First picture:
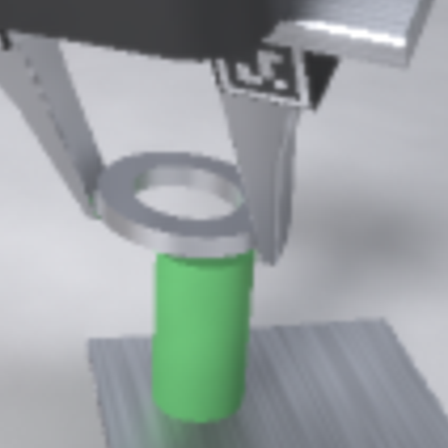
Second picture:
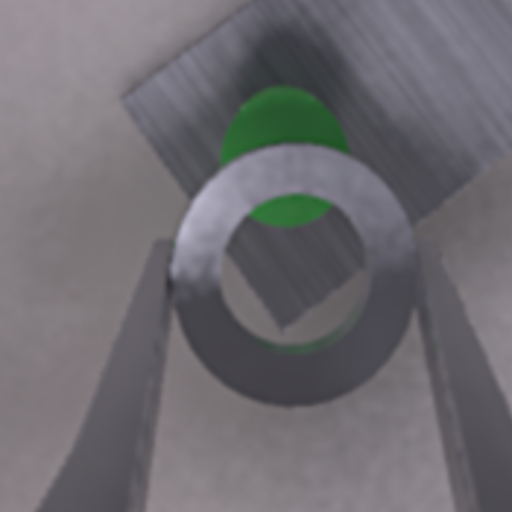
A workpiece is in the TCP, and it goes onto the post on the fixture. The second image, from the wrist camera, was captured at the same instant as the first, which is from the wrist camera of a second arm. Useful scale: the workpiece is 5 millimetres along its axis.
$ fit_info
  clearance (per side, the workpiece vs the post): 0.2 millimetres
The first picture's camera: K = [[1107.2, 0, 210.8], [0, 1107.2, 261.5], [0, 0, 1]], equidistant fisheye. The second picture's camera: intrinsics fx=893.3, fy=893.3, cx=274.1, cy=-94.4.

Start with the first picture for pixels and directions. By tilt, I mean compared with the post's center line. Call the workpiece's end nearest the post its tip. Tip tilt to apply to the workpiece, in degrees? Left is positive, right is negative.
-5°

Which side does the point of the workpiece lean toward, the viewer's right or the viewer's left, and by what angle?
The viewer's left, 5°

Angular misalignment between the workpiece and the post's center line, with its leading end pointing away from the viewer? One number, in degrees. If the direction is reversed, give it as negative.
2

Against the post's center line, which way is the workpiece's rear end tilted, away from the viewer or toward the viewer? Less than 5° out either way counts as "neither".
neither

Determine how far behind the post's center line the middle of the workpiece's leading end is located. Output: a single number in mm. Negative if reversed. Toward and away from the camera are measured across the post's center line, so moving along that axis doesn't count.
-14

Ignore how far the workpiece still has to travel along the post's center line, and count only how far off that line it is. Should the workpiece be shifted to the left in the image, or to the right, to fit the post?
It should be shifted to the right.

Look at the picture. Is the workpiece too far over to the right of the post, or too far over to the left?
left
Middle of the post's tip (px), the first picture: [206, 243]
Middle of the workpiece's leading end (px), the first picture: [184, 211]
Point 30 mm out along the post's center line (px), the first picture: [212, 121]
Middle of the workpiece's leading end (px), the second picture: [292, 265]
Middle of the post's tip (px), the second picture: [285, 159]
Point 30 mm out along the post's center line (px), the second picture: [287, 182]
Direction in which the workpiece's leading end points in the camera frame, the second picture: [-0.10, 0.17, 0.98]
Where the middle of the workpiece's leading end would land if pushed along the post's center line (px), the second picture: [291, 246]
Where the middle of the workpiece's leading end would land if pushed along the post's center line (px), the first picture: [181, 272]
